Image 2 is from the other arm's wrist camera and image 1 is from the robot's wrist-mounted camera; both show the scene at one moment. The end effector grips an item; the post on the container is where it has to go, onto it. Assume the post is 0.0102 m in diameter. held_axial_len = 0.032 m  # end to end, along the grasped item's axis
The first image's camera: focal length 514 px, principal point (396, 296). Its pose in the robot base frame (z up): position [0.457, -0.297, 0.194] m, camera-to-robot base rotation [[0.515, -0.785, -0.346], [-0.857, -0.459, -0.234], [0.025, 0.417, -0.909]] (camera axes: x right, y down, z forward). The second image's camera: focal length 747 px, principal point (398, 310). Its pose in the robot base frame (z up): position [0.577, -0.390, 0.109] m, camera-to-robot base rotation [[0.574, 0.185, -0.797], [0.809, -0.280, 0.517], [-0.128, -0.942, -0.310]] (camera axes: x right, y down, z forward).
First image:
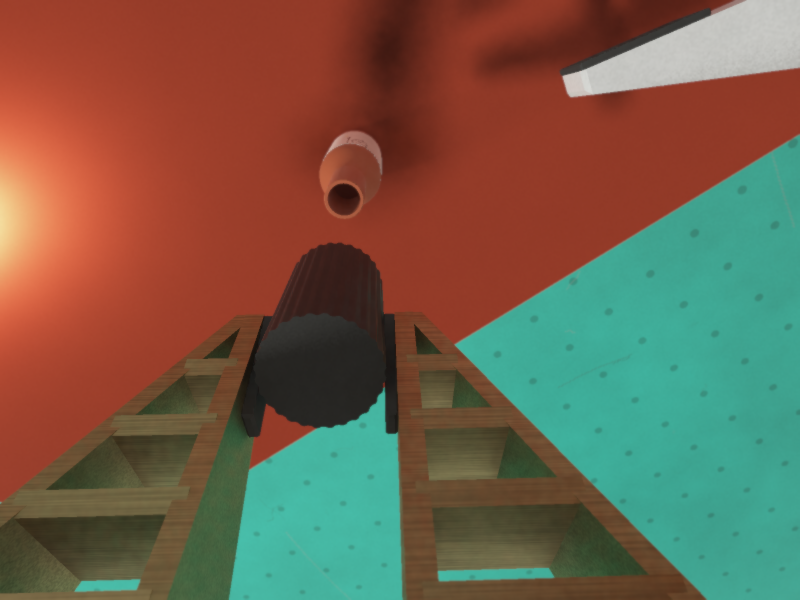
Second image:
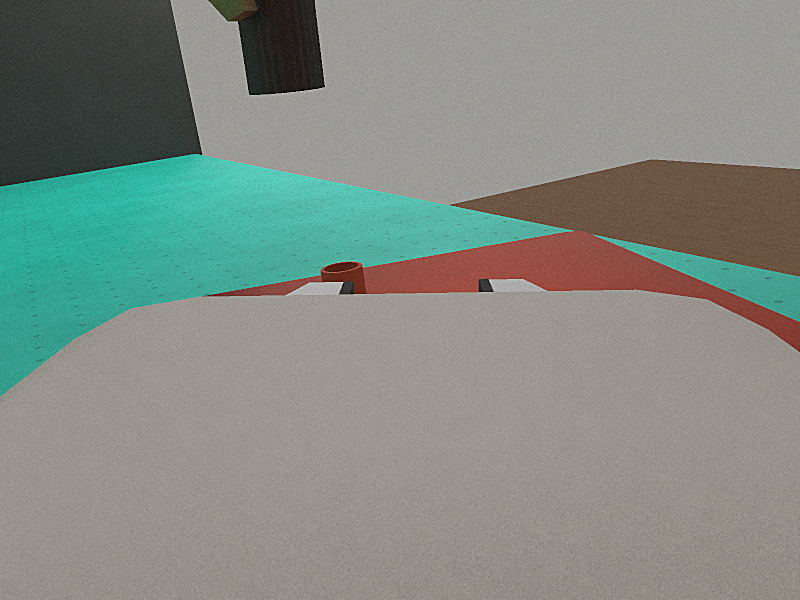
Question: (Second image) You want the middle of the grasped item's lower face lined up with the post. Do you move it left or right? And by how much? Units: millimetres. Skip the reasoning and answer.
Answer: Right, 5.8 mm

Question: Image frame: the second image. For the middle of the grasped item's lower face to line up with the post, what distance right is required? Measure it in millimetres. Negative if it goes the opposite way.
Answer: 5.8

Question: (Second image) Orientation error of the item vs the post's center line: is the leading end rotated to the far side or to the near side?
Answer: Far side

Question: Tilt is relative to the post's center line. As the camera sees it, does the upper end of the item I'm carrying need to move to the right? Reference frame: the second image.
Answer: No

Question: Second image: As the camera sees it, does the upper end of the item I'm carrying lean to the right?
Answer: Yes

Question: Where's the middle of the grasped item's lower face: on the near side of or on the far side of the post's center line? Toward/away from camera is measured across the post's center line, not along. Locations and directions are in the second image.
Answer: Far side
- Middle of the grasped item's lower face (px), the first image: (336, 286)
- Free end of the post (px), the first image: (344, 199)
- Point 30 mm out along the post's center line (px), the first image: (334, 236)
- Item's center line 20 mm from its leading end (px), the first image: (328, 333)
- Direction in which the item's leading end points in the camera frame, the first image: [-0.04, -0.37, 0.93]
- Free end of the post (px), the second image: (341, 267)
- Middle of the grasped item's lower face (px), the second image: (287, 90)
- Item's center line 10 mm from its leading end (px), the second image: (280, 43)
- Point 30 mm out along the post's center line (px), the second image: (321, 140)
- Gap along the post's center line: 41.7 mm
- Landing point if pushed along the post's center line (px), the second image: (317, 268)
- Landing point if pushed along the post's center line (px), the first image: (349, 222)
